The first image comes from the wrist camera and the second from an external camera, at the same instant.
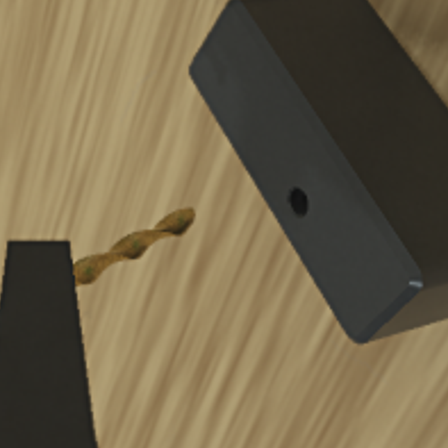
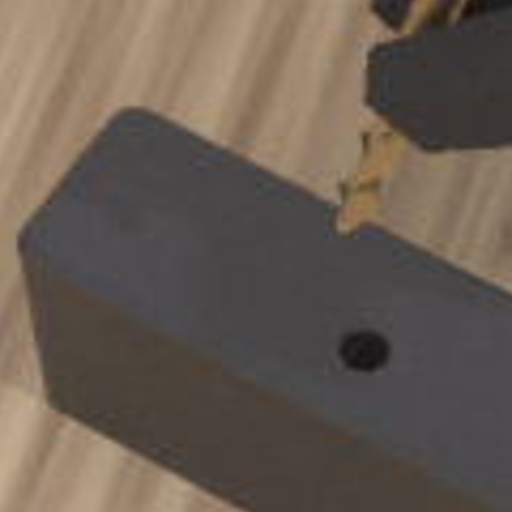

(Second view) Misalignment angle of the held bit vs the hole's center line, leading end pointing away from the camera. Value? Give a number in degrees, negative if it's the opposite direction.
+7

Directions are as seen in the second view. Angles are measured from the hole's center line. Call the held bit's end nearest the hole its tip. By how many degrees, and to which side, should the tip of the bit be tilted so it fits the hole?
13° to the right

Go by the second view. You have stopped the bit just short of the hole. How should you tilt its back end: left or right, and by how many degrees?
Left, 13°

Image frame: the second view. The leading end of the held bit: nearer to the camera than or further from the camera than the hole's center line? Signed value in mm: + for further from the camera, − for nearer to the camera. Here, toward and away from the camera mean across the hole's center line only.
+0.9
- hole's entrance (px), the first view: (297, 202)
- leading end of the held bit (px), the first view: (190, 217)
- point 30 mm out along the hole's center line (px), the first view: (143, 234)
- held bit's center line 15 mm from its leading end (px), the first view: (122, 252)
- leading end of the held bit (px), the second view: (348, 215)
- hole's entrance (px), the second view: (364, 348)
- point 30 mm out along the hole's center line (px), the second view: (352, 166)
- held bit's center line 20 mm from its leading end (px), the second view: (393, 108)
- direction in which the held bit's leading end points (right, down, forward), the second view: [-0.20, 0.45, 0.87]
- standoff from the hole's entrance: 21.0 mm
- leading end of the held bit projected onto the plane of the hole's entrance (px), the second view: (356, 340)
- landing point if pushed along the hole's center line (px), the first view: (295, 196)

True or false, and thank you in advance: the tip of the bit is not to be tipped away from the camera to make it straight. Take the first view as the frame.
True

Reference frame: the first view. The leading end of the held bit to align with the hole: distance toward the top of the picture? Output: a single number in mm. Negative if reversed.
-1.1

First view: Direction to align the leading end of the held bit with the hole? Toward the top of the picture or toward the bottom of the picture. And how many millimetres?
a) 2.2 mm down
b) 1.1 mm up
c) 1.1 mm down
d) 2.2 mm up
c
